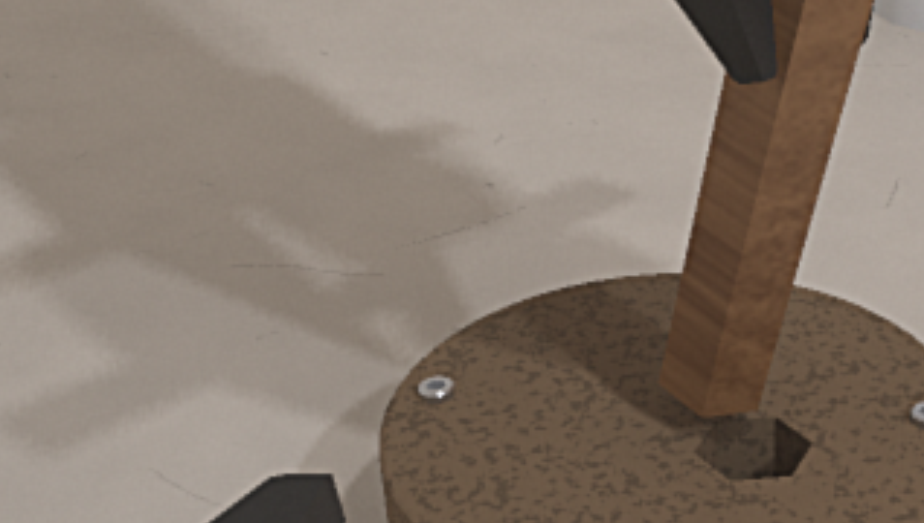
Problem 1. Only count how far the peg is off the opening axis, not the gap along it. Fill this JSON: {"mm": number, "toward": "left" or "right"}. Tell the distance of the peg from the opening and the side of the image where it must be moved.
{"mm": 6.9, "toward": "right"}

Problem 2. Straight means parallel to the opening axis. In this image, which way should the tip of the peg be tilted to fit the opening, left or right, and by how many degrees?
Right, 10.1 degrees

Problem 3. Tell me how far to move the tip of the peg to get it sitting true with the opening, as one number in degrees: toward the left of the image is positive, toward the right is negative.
-10.1°

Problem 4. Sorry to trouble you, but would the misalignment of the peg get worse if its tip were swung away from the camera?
Yes

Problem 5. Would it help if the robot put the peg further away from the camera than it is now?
No

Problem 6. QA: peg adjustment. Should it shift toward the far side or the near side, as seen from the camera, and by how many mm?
Near side, 9.0 mm

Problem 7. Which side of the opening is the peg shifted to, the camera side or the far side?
The far side, 9.0 mm.

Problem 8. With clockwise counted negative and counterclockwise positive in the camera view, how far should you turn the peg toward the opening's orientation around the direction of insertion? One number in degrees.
-12.0°
